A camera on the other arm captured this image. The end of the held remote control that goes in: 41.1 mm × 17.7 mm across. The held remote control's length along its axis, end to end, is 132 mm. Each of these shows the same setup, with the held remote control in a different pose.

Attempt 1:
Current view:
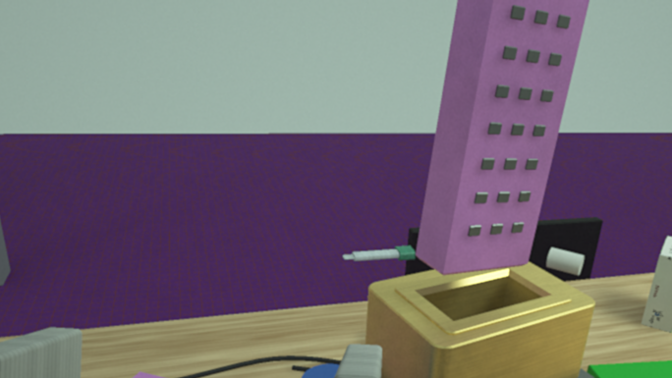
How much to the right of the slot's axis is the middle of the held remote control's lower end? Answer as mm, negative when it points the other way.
-6

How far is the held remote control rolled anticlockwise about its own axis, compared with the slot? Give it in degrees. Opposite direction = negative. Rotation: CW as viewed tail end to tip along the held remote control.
0

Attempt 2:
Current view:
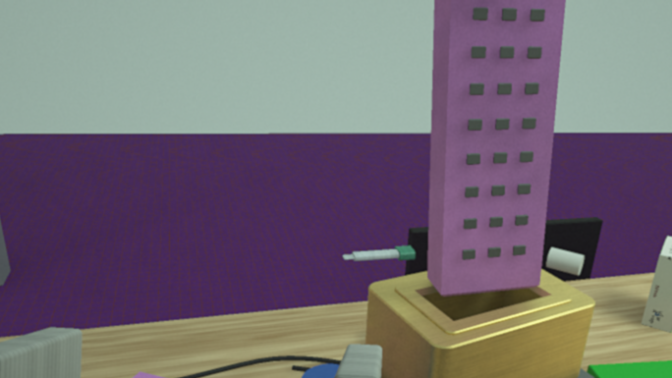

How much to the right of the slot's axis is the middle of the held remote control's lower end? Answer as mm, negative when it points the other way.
-1

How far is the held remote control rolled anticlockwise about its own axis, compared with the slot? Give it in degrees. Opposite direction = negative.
-17

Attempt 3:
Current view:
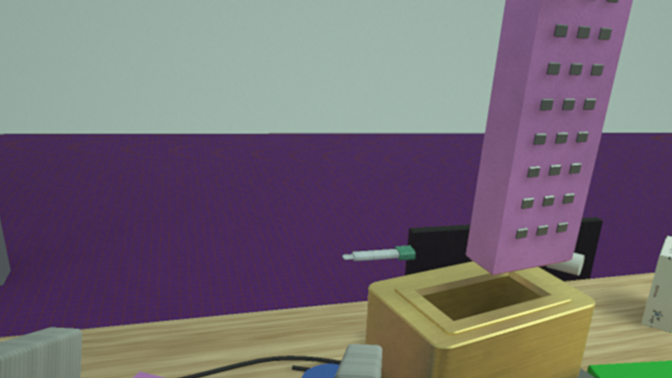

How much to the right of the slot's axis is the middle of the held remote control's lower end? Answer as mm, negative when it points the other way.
12

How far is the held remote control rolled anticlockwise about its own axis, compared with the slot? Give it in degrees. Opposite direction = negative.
-2
